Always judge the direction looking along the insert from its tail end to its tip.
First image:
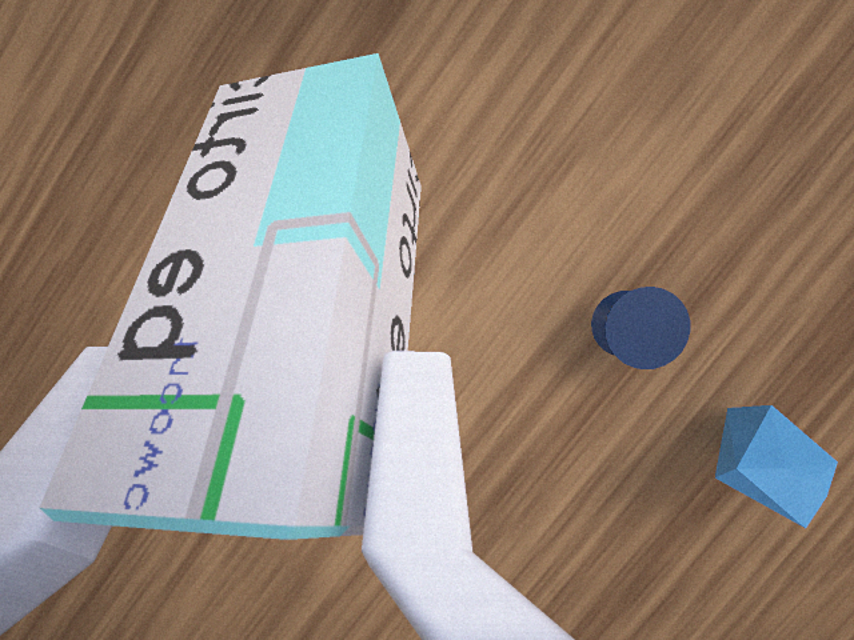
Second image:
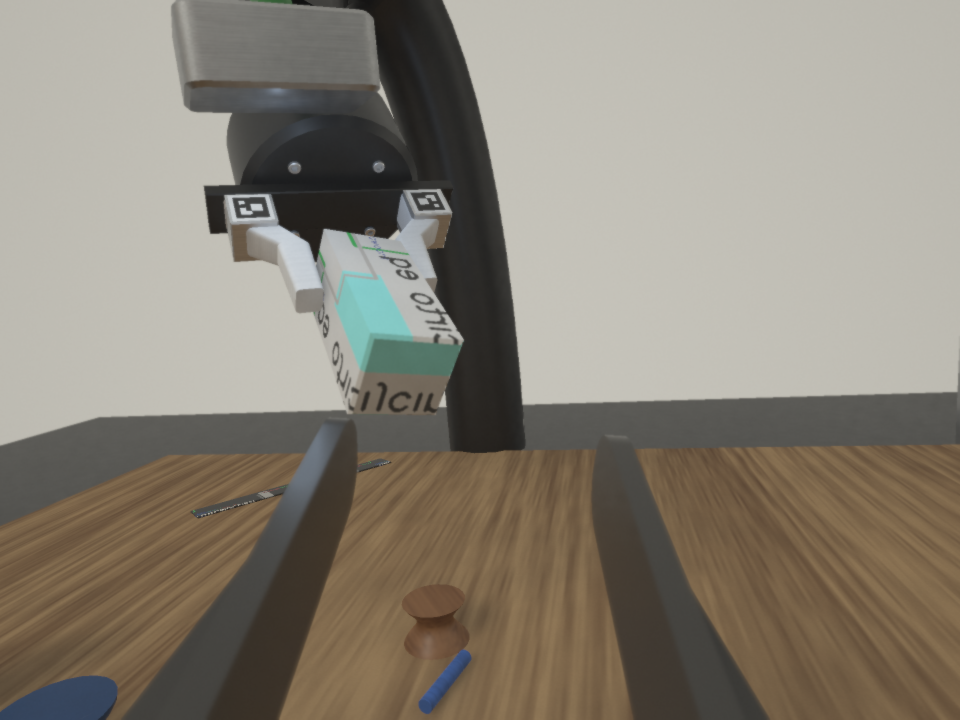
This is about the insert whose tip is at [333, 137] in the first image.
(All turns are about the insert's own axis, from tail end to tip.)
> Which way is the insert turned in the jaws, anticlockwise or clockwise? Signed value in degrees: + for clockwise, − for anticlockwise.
-12
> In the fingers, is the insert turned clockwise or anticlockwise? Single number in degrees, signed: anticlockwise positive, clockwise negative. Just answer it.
12
